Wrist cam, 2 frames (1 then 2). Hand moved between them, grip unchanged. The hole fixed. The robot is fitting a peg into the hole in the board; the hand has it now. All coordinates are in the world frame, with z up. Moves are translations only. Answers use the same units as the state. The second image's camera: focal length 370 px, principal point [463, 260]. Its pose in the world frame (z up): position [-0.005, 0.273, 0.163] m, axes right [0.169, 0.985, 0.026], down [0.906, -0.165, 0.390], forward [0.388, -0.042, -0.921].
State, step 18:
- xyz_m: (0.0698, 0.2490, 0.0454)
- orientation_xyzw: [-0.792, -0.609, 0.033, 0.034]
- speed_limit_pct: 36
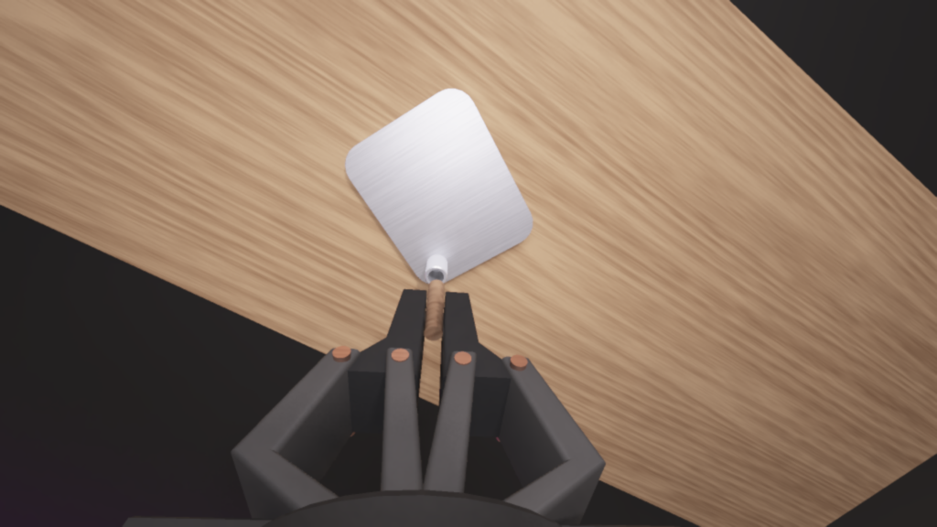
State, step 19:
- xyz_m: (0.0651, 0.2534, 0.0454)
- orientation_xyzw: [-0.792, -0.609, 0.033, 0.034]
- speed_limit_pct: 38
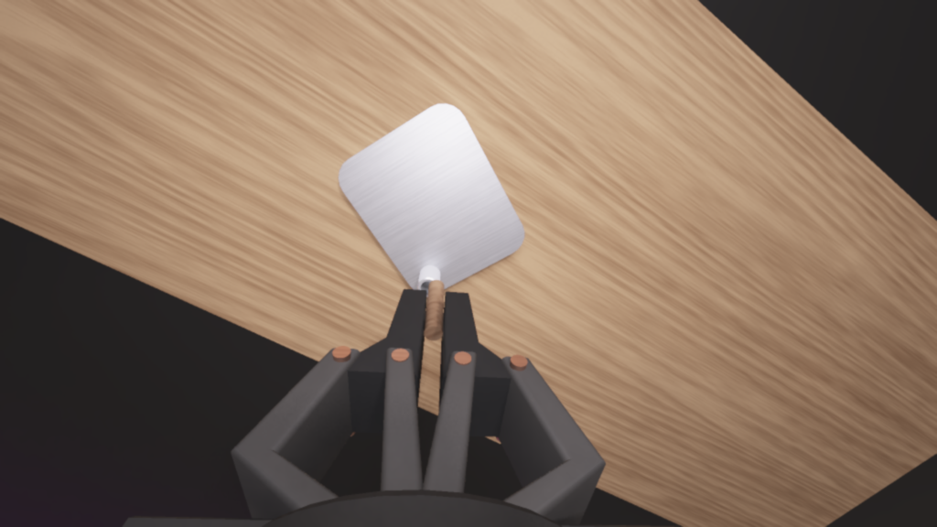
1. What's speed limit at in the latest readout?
38%
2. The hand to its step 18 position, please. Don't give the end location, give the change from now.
(0.0047, -0.0044, 0.0000)
